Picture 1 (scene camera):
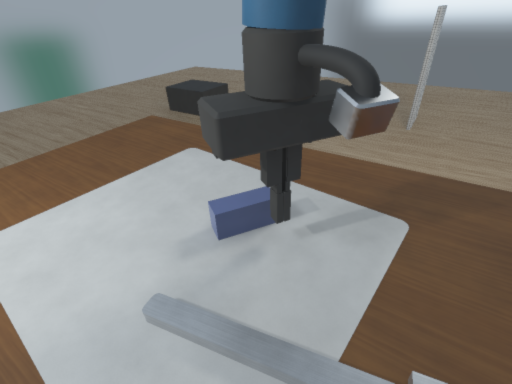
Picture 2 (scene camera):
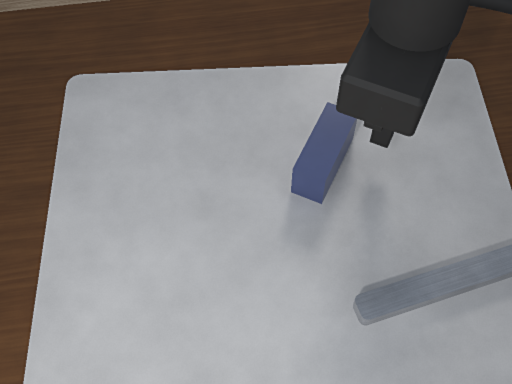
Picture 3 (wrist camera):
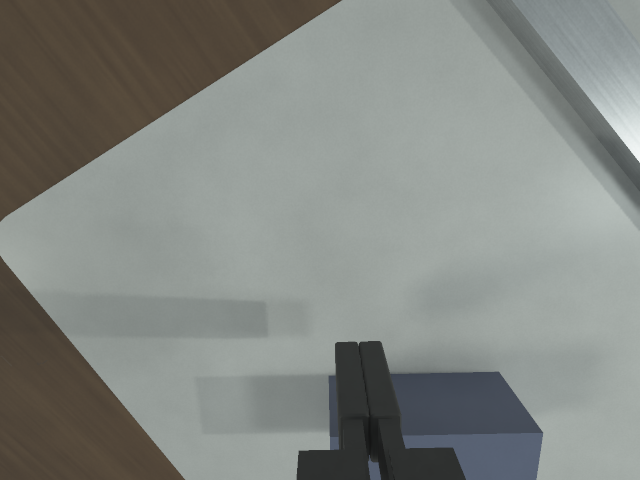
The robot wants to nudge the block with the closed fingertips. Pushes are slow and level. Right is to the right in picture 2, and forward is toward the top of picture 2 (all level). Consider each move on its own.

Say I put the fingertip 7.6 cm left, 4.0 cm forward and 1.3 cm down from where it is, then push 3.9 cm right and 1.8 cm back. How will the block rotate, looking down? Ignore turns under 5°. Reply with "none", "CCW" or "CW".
CW

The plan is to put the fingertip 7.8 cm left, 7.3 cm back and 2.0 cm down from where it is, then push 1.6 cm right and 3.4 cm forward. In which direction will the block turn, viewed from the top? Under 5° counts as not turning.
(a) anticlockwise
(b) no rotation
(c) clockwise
b

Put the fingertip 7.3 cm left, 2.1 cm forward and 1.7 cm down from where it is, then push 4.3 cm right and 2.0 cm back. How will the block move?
It slides, and turns clockwise by about 45° (seen from above).

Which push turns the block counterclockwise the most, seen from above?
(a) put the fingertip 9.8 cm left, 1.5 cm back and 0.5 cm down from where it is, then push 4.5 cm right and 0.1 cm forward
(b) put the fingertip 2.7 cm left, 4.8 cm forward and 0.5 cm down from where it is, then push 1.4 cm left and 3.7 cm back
(a)

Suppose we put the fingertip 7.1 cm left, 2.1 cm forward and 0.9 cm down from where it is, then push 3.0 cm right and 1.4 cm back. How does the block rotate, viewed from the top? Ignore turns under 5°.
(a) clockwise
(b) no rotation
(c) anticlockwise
a

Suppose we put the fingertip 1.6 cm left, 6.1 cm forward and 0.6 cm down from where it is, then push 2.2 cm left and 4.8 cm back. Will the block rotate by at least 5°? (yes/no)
no

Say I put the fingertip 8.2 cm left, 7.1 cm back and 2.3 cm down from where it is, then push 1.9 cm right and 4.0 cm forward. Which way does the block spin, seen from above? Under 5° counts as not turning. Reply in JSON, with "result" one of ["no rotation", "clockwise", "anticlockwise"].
{"result": "no rotation"}

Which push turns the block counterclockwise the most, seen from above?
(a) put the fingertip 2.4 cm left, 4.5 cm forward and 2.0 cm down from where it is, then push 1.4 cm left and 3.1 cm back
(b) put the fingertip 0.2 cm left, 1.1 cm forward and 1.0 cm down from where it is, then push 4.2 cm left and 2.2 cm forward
(b)
